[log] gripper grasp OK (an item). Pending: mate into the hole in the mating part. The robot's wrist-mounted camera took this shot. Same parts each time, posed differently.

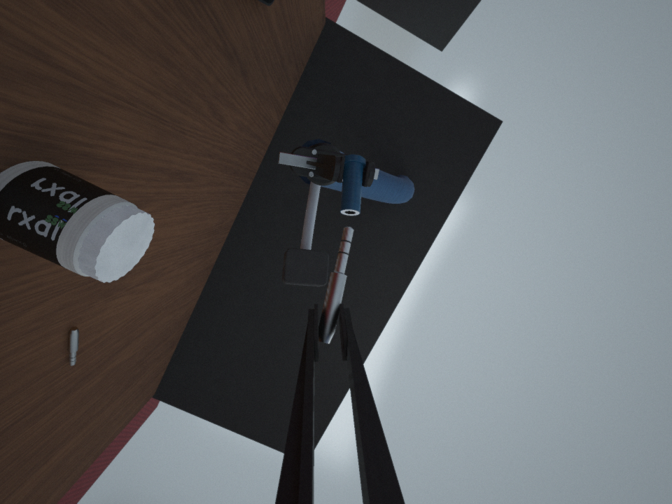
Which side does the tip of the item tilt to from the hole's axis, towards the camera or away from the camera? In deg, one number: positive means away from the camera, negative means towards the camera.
3.3

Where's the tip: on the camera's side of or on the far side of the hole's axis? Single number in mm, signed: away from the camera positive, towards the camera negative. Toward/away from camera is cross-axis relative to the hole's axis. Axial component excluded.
2

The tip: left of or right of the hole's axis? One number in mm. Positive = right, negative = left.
0

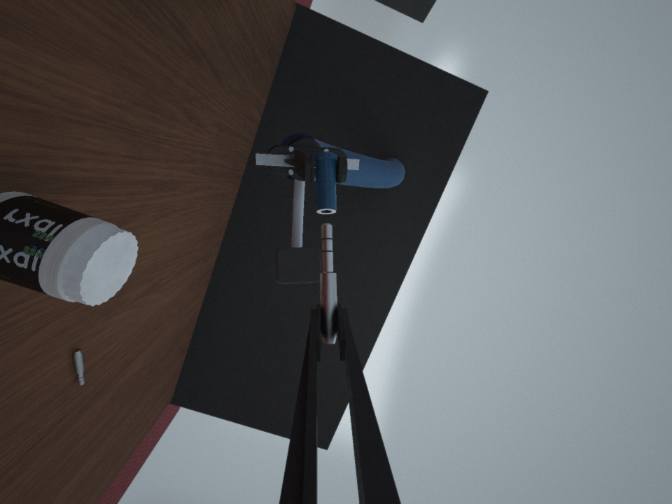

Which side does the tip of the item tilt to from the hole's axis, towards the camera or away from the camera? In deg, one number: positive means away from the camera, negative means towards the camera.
0.0

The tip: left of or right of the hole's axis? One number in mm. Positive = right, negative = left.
0

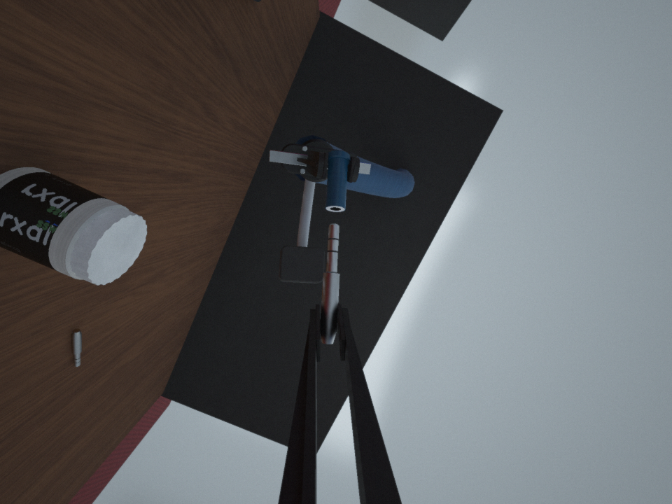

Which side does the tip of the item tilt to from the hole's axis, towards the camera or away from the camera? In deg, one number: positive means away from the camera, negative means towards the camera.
-0.7

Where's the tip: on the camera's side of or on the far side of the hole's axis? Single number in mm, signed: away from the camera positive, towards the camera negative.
-1

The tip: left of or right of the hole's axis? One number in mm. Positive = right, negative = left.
0

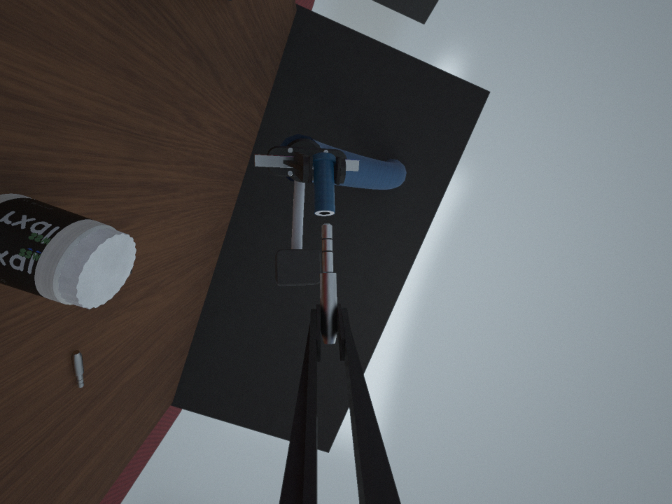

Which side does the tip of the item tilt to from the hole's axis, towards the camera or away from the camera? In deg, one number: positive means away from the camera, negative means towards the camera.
0.4

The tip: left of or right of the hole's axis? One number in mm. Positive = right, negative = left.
1

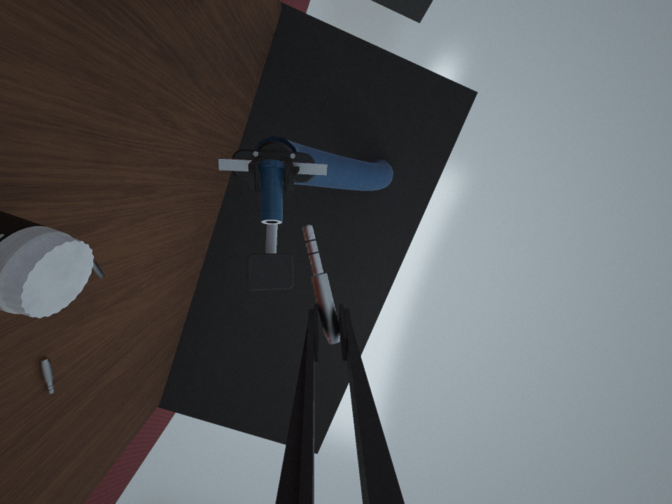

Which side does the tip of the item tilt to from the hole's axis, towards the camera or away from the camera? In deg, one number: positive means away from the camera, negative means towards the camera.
-3.6

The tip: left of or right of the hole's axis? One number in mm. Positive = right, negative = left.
20

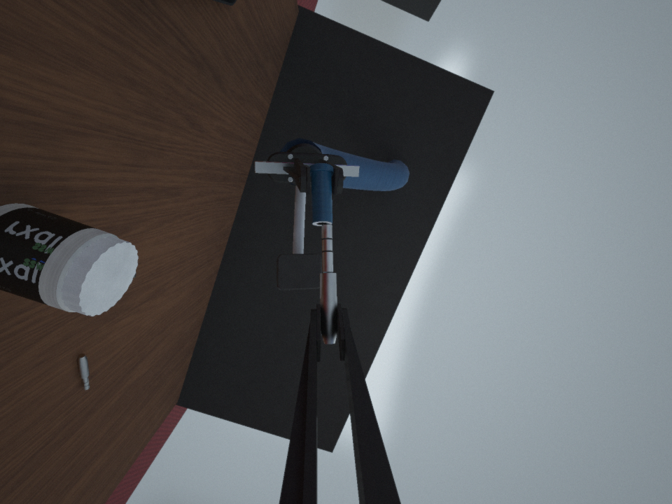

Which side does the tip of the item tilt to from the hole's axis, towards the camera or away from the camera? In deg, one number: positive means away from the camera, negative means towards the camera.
0.0

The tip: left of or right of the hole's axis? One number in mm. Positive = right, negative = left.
3

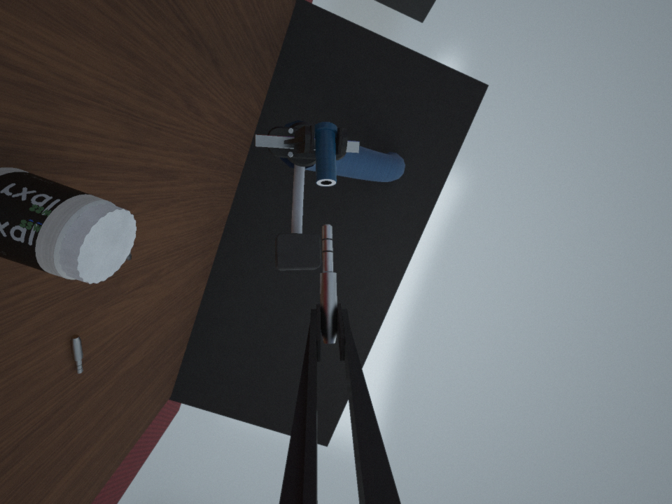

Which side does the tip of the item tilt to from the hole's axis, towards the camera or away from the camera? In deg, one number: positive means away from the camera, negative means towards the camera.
3.4

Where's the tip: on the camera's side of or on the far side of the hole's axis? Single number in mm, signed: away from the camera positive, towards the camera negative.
8

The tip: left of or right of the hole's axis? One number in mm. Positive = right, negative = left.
0

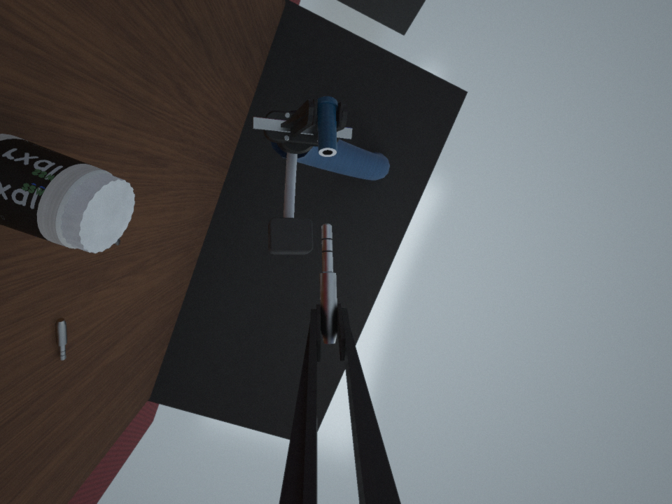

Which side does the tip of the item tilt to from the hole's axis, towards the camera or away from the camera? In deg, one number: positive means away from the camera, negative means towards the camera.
0.0

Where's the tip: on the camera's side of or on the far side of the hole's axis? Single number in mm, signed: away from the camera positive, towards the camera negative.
-4

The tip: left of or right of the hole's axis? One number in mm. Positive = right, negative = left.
-2
